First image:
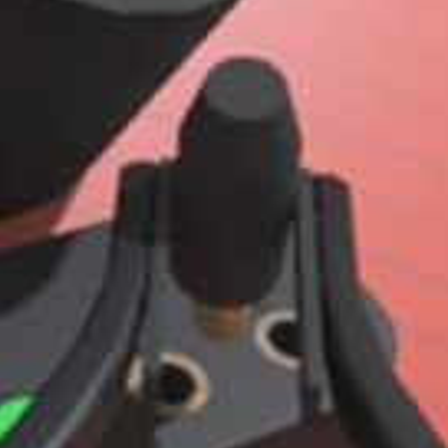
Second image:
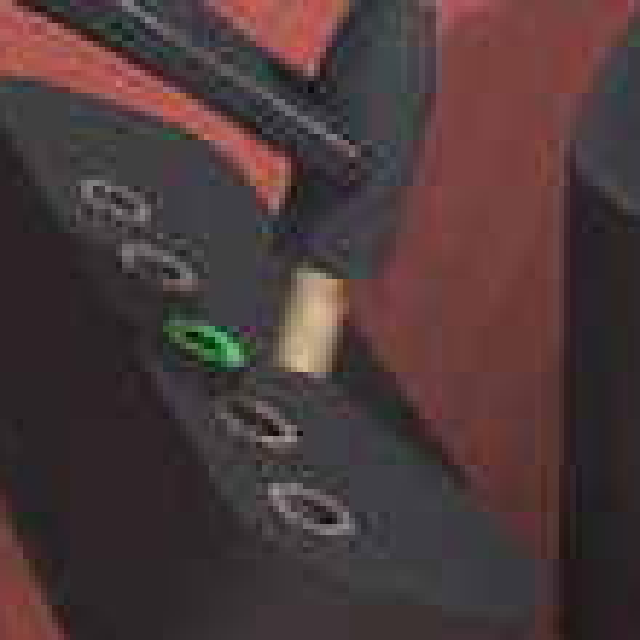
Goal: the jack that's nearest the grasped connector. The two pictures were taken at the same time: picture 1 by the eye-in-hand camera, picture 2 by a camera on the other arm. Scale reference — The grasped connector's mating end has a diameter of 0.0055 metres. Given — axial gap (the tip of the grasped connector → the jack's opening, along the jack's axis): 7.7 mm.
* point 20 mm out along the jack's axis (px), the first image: (202, 244)
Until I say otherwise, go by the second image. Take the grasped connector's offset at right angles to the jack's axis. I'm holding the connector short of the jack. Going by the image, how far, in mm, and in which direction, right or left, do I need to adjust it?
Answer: 1.7 mm, left
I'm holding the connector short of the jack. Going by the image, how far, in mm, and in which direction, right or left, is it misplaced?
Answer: 1.7 mm, right
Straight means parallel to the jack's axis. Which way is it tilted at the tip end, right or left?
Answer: right
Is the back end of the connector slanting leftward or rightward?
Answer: It slants leftward.
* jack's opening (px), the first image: (168, 383)
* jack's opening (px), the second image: (255, 421)
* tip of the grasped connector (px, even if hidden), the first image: (217, 323)
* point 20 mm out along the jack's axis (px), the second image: (342, 242)
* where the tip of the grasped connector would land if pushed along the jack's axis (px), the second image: (264, 442)
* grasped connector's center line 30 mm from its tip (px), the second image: (380, 66)
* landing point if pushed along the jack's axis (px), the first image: (204, 374)
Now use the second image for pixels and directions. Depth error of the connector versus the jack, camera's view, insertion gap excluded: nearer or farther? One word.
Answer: nearer
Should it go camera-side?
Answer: No.
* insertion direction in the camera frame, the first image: [-0.15, 0.77, 0.62]
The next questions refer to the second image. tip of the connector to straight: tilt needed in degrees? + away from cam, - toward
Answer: +7°
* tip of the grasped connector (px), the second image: (298, 373)
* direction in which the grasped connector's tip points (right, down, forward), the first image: [-0.03, 0.64, 0.77]
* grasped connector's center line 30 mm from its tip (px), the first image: (240, 136)
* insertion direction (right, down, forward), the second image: [-0.39, 0.86, 0.32]
